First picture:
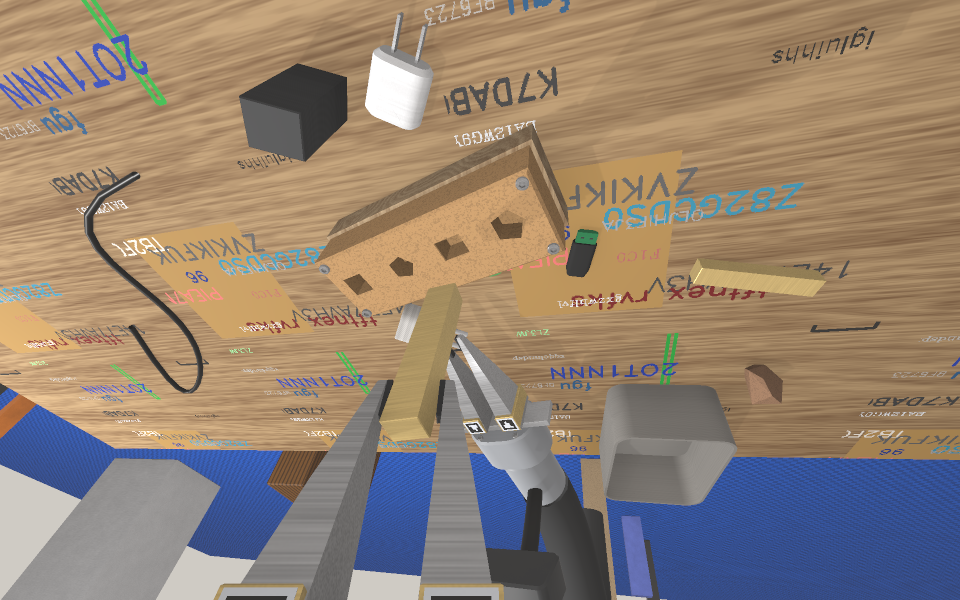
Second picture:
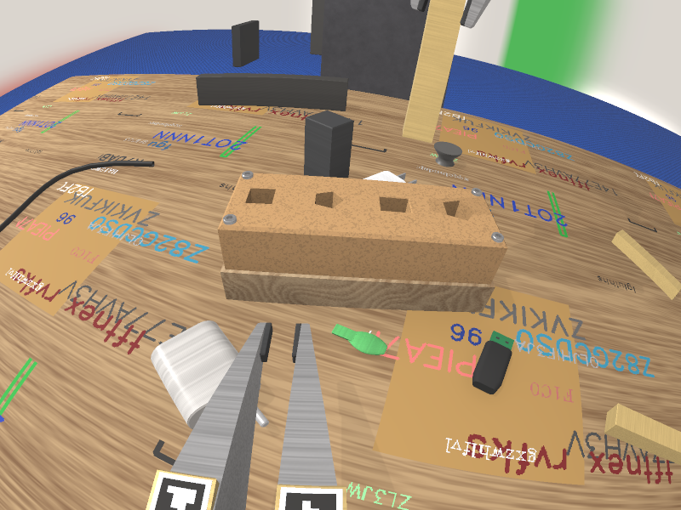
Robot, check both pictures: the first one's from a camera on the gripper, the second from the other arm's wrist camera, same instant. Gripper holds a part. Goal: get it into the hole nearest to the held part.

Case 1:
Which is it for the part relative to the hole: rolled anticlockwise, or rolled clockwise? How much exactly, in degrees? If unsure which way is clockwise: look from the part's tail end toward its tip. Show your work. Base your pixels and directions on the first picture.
Across its tip, its midline runs from (432,297) to (459,291)
Matched to the hole, that would run from (433,298) to (458,289)
So it's rolled about 9° clockwise
So: 9 degrees clockwise
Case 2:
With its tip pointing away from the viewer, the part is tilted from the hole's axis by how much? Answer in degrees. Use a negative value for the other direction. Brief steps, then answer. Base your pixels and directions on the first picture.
Tip at (445,294)
50 mm back along its center line: (425,363)
If it were straight, that would be at (424,373)
The difference has a component of 8.9 px toward the viewer
At about 1.39 px/mm, that's 8.9 / 1.39 = 6.4 mm
Its tail end leans asin(6.4 / 50) = 7° that way, so its tip points away from the viewer
So: 7
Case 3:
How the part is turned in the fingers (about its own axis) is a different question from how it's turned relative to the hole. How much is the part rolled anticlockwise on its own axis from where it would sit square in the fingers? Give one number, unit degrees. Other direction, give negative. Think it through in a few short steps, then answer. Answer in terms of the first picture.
Across its tip, its midline runs from (432,297) to (459,291)
Square in the fingers, that would run from (431,293) to (460,295)
So it's rolled about 18° anticlockwise
So: 18
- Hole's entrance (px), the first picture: (452,248)
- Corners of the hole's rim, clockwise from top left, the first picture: (434,244), (458,234), (469,252), (446,261)
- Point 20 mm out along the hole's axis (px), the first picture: (446,269)
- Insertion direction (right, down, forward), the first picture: [0.12, -0.69, 0.71]
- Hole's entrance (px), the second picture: (395,204)
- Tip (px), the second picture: (416,136)
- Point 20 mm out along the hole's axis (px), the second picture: (401,173)
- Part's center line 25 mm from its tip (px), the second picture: (428,89)
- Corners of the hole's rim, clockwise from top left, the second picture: (379,196), (408,198), (411,212), (381,210)
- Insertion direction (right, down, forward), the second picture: [-0.07, 0.73, 0.68]
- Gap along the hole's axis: 42.4 mm
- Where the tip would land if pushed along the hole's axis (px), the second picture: (403,205)
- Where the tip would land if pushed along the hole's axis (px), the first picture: (458,246)
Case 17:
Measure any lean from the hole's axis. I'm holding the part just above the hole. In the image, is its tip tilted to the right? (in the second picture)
No
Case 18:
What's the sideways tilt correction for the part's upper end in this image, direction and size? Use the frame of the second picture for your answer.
Left, 3°
